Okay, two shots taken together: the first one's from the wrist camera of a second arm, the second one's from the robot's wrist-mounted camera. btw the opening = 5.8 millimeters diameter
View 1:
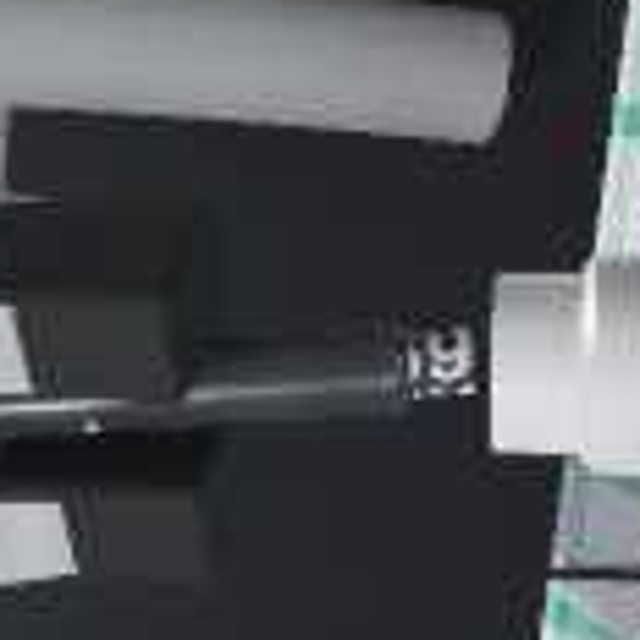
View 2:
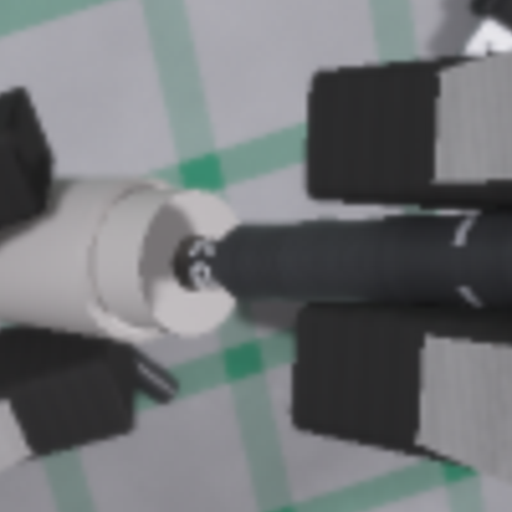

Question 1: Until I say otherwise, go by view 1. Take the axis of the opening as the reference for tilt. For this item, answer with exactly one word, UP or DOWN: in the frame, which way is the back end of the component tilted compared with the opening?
DOWN
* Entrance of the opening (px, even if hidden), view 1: [496, 362]
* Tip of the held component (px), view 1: [473, 361]
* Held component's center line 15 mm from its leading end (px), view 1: [290, 375]
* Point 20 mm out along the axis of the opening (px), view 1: [254, 356]
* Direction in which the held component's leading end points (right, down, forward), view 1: [0.98, -0.07, -0.17]
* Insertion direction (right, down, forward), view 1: [0.98, 0.02, -0.21]
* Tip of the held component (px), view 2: [207, 263]
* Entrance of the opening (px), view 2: [194, 263]
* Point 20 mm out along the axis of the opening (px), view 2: [361, 275]
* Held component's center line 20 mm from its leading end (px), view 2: [366, 261]
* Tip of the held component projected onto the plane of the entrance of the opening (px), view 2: [194, 262]
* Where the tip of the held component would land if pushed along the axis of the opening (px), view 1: [496, 362]
